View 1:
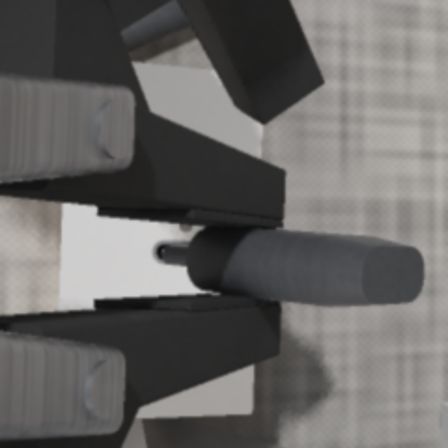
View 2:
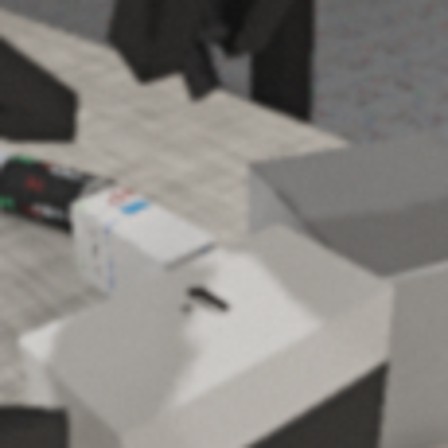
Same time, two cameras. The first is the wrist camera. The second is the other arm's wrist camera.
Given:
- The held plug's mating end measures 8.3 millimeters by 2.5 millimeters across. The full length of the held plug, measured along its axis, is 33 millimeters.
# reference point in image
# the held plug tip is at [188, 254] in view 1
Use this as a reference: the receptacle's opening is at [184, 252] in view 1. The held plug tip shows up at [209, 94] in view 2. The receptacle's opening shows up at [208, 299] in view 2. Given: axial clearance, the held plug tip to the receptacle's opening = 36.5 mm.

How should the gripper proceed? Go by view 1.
Swing the held plug's back end 35 degrees left and 3 degrees up in the image, pivoting on its tip. Shift the held plug 2.0 mm right. Then push it straight in.
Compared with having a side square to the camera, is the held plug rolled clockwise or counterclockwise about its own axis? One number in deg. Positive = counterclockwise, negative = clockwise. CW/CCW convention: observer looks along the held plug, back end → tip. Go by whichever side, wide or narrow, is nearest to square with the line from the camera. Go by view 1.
5
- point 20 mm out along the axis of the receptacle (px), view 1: [195, 254]
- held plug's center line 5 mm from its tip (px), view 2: [197, 62]
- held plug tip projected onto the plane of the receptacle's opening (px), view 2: [214, 305]
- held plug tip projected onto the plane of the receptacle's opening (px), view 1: [171, 251]
